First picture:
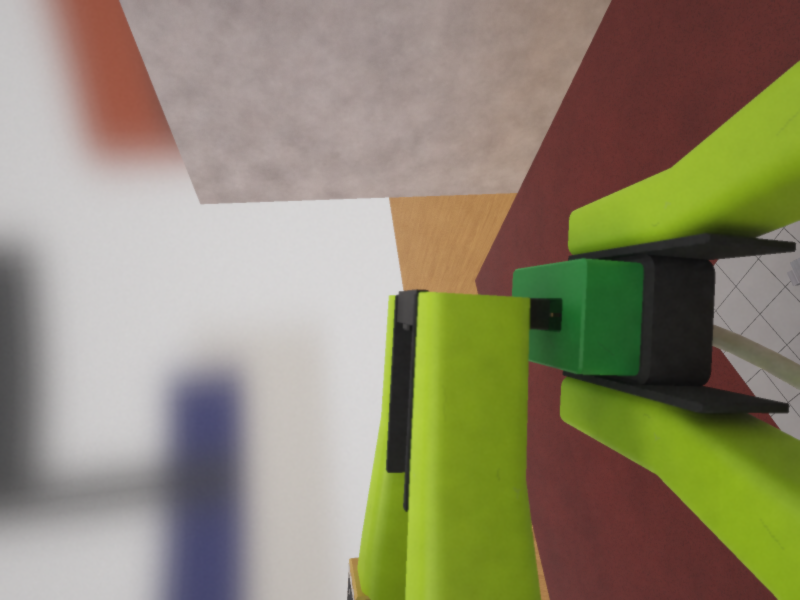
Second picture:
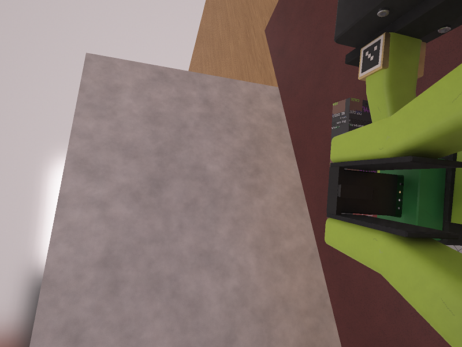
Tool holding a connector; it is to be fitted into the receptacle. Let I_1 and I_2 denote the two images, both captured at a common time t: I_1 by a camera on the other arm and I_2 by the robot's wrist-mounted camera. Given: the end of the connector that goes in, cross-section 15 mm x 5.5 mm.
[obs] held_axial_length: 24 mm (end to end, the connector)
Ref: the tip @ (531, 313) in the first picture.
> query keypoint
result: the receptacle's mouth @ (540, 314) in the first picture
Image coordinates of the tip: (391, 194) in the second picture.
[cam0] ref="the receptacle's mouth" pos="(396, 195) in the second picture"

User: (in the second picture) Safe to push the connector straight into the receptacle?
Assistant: Yes. It's lined up and straight, so push it straight in.
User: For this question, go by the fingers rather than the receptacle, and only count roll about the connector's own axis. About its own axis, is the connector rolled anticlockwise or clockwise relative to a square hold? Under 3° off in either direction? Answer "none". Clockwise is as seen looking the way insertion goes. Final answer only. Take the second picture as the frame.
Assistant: none
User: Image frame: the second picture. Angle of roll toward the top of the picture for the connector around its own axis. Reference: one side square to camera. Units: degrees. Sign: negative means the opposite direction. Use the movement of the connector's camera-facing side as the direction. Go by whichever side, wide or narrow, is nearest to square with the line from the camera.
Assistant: 0
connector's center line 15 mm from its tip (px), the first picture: (455, 309)
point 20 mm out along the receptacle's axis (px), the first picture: (439, 308)
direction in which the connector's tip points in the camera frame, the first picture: [0.98, 0.05, 0.18]
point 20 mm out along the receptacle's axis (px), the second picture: (348, 191)
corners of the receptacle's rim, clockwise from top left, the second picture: (391, 174), (404, 174), (401, 218), (388, 215)
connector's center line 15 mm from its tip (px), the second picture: (355, 192)
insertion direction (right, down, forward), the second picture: [0.97, 0.09, 0.21]
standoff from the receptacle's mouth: 0.21 cm
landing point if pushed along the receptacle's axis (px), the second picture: (396, 195)
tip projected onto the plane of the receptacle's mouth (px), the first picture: (541, 314)
